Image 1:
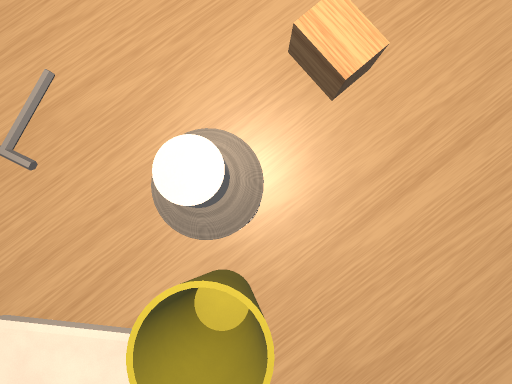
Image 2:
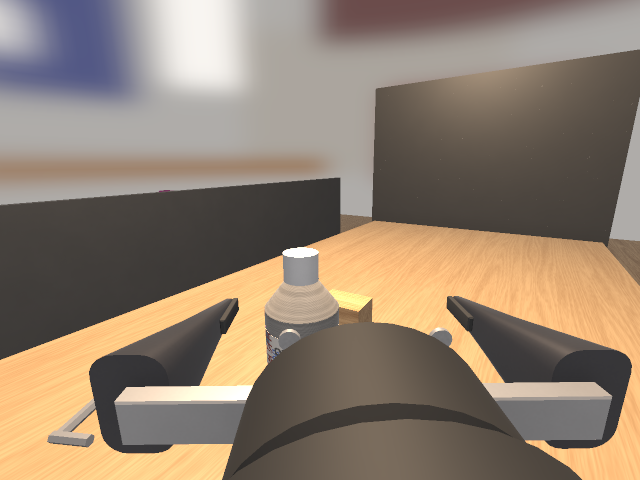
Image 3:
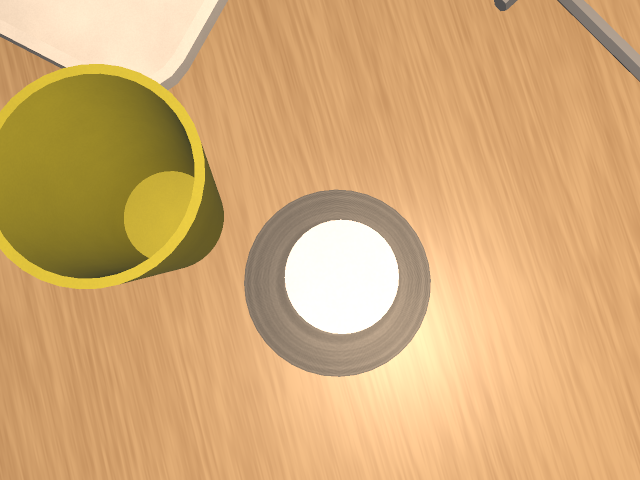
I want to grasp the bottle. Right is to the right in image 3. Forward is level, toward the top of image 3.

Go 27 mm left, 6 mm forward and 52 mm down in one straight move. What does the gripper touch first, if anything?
Nothing
